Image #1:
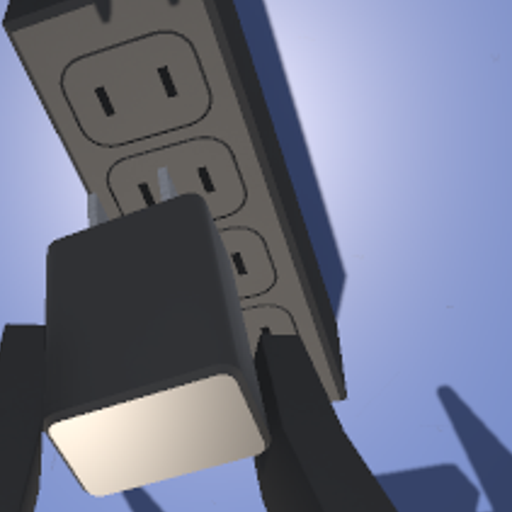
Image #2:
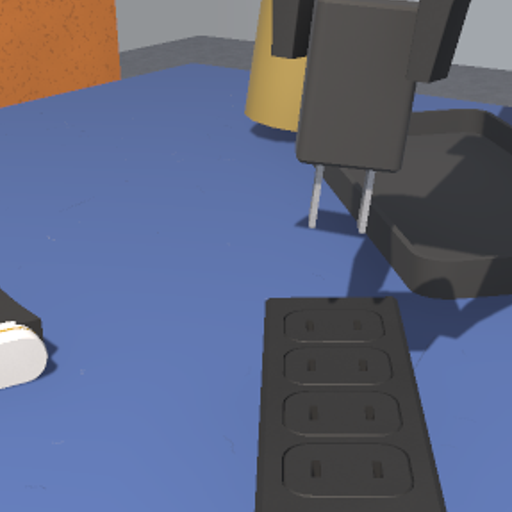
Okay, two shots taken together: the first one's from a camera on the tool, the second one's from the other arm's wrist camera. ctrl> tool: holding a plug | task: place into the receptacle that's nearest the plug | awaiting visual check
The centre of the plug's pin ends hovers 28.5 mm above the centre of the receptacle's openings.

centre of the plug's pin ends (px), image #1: (132, 194)
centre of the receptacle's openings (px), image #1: (135, 92)
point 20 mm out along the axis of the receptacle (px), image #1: (129, 153)
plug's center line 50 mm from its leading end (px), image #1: (154, 407)
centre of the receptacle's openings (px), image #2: (333, 325)
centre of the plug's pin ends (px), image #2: (336, 227)
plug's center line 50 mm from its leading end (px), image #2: (367, 23)
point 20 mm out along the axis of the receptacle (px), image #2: (334, 255)
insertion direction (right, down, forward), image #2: [0.04, 0.89, 0.46]
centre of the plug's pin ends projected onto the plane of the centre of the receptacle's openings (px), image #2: (334, 329)
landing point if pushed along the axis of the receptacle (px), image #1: (140, 102)

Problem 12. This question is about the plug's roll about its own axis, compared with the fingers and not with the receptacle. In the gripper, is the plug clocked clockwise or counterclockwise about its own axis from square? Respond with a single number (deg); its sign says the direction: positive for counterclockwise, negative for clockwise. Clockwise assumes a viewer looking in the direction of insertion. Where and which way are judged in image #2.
27

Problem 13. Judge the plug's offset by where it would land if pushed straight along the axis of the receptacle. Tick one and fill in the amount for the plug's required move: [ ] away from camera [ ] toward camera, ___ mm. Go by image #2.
Away from camera, 2.5 mm

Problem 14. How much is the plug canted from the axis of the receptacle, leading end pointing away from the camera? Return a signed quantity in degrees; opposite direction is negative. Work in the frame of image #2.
-3

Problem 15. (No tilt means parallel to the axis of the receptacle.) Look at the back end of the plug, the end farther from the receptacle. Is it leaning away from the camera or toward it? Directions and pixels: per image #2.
Away

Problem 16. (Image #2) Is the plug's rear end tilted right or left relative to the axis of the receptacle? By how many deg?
right, 7°

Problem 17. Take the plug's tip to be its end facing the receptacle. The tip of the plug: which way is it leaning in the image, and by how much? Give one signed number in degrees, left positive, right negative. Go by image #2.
7°
